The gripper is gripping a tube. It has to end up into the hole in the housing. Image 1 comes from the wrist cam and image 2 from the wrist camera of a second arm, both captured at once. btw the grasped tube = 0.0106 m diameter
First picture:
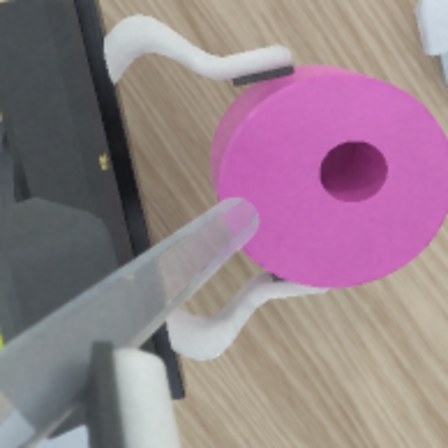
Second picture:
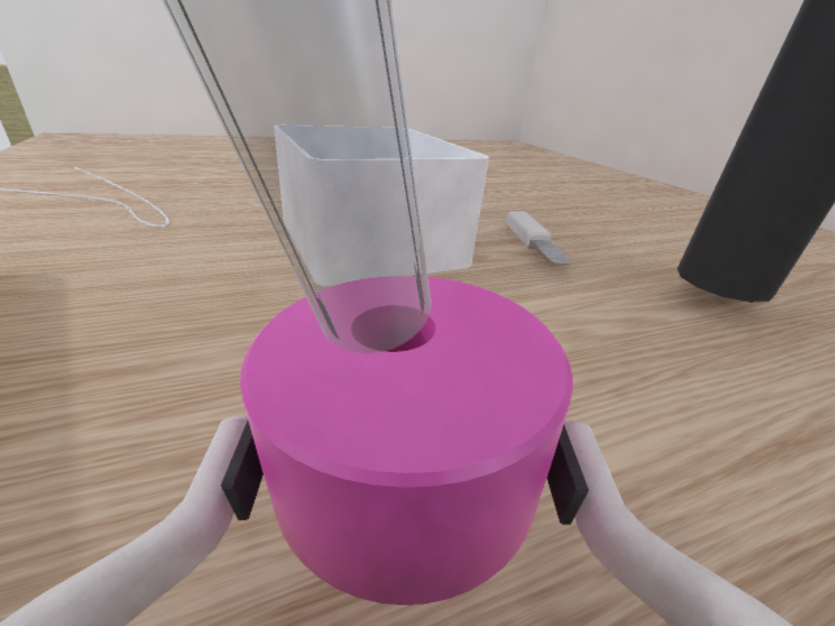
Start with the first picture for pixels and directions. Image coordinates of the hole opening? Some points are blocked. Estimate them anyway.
(353, 171)

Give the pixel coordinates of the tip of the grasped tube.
(235, 219)

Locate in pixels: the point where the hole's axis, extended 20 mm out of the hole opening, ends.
(377, 191)

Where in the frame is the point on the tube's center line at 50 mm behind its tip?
(167, 274)

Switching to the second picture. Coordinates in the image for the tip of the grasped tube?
(374, 306)

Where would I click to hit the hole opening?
(393, 326)

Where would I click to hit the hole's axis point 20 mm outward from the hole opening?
(392, 226)

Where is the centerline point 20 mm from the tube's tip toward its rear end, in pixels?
(303, 69)

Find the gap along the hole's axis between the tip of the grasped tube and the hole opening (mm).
23 mm

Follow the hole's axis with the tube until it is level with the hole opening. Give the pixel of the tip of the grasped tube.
(380, 466)

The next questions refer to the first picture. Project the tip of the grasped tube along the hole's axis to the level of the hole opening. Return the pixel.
(226, 194)

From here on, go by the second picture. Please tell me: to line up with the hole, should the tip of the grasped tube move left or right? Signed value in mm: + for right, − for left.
2

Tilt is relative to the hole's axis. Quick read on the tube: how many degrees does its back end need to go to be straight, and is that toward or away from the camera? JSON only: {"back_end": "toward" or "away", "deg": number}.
{"back_end": "away", "deg": 18}

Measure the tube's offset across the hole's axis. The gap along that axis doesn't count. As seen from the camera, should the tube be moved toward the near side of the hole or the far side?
far

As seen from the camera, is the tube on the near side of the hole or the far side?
near

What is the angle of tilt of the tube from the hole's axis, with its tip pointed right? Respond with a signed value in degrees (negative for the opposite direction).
9

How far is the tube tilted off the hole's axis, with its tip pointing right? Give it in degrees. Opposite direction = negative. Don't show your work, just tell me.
9

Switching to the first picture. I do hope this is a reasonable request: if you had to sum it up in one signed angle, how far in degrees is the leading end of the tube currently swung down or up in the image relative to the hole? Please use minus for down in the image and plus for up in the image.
-4°

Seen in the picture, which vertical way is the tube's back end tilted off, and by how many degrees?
Up, 4°

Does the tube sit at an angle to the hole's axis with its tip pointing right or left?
Right

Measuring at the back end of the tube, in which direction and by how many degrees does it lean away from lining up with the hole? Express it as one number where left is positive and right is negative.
+20°
